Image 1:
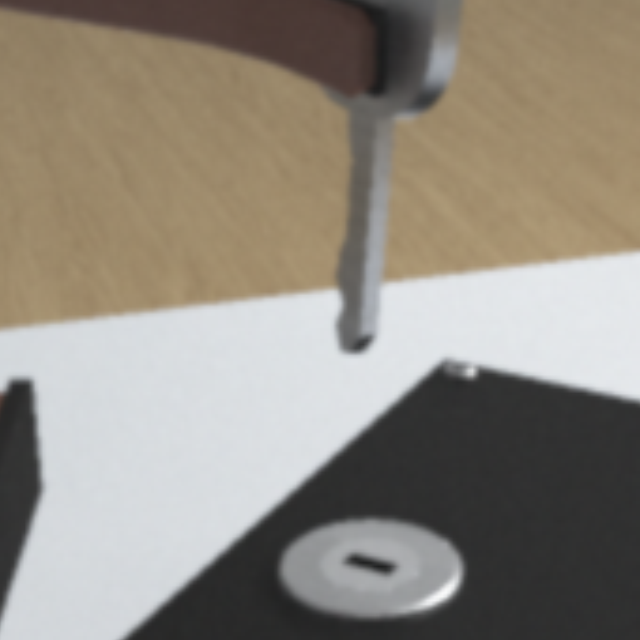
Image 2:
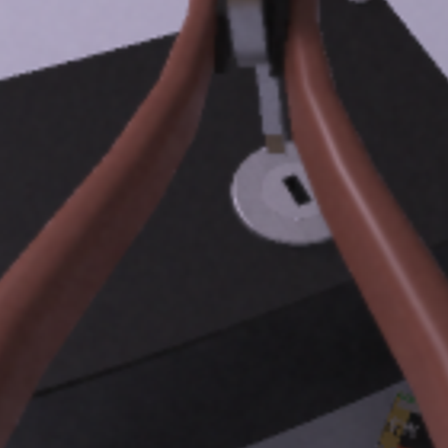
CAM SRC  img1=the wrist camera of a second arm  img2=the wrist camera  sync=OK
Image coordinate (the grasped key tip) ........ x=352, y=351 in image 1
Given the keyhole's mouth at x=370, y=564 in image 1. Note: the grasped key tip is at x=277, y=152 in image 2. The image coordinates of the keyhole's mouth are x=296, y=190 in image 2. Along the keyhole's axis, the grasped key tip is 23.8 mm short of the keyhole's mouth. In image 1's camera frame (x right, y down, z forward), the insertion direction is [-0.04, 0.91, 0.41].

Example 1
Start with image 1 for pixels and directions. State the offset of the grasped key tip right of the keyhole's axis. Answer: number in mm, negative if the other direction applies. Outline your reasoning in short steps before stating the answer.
Leading end at x=352, y=351, keyhole at x=370, y=564
Gap along the axis ≈ 23.8 mm
Pushed straight in, it lands at x=352, y=518
Its miss has a component of 17.8 px left
Scale that way ≈ 7.94 px/mm
Offset = 17.8 / 7.94 = 2.2 mm
Answer: -2.2
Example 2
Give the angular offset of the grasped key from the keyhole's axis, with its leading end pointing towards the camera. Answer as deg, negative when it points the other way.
+7
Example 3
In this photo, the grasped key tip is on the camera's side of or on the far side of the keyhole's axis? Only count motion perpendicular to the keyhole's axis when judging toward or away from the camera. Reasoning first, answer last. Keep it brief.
Image 1: leading end at x=352, y=351, keyhole at x=370, y=564
Image 2: leading end at x=277, y=152, keyhole at x=296, y=190
Let g be the gap along the axis, d the offset away from image 1's camera, and s the offset to the right in image 1
s ≈ -2.2 mm
In image 1 it looks 26.2 mm out along the axis: 0.86 g + 0.52 d = 26.2
In image 2 it looks 5.3 mm out along the axis: 0.59 g - 0.7 d + 0.4 s = 5.3
Solving: g = 23.7 mm, d = 11.2 mm
Answer: far side
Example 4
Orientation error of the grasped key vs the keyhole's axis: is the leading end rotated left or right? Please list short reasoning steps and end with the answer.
Leading end at x=352, y=351
30 mm back along its center line: x=370, y=112
If it were straight, that would be at x=352, y=119
The difference has a component of 18.8 px right
At about 8.49 px/mm, that's 18.8 / 8.49 = 2.2 mm
Its top leans asin(2.2 / 30) = 4° that way, so its leading end points left
Answer: left
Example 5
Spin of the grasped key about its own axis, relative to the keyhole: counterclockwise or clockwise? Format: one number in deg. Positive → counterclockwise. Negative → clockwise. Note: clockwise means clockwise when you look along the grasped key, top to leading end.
-28
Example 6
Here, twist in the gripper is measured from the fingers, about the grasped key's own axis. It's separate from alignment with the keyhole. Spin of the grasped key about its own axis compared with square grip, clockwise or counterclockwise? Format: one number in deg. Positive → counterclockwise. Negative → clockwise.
0
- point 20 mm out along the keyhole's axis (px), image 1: x=370, y=419
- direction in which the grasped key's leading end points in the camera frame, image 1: [-0.10, 0.95, 0.28]
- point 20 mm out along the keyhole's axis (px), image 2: x=306, y=117
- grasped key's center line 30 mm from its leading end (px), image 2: x=261, y=20
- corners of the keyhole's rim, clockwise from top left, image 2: x=281, y=179, x=295, y=173, x=312, y=201, x=297, y=206
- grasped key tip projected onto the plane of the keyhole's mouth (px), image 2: x=268, y=238
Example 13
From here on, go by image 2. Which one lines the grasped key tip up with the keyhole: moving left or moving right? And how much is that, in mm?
right, 3.8 mm
